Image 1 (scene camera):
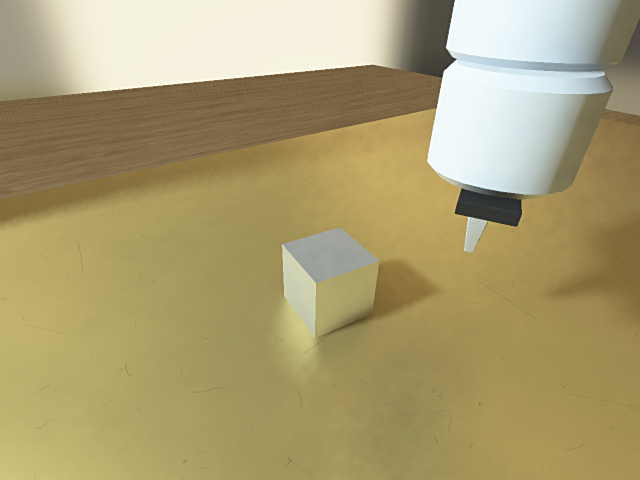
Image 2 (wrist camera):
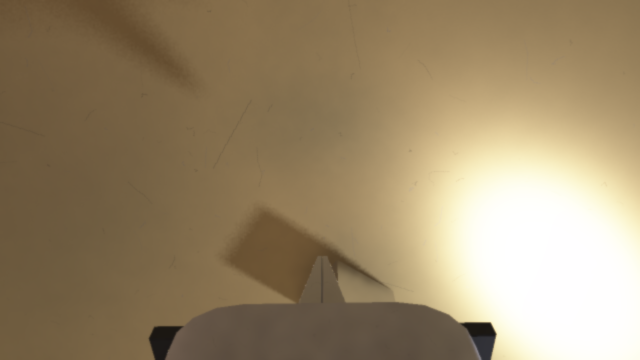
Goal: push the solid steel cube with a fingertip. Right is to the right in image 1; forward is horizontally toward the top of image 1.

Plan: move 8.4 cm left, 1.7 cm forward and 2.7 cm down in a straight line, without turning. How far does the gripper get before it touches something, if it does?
About 5.8 cm
